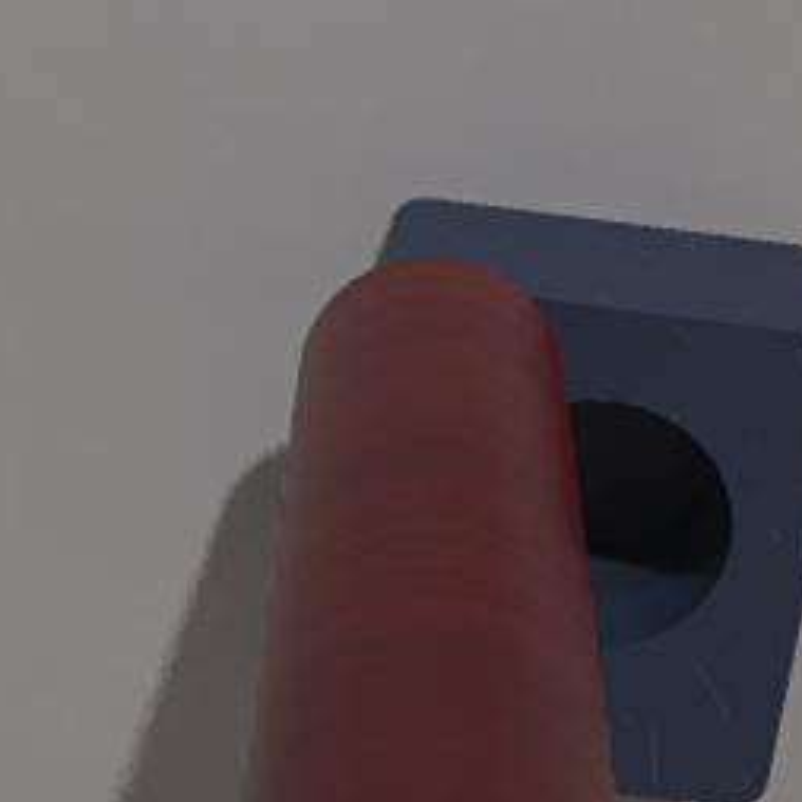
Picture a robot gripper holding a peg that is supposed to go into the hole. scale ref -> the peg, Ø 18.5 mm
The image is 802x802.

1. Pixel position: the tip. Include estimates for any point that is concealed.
x=430, y=378

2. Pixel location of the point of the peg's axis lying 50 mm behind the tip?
x=428, y=741

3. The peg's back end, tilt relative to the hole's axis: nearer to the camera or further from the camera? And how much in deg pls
0°

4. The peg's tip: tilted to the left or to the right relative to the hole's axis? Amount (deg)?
left, 3°

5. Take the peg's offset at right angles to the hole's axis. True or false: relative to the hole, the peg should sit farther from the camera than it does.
True

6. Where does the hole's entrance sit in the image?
x=594, y=528

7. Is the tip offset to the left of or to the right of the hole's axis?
left

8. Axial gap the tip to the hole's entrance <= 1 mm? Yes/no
yes

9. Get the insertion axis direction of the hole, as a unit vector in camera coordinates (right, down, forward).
[0.05, -0.45, 0.89]

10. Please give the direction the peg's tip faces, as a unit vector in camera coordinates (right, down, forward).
[0.00, -0.45, 0.89]

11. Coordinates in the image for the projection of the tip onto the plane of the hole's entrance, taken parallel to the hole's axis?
x=431, y=375

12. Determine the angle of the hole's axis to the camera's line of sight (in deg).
26°
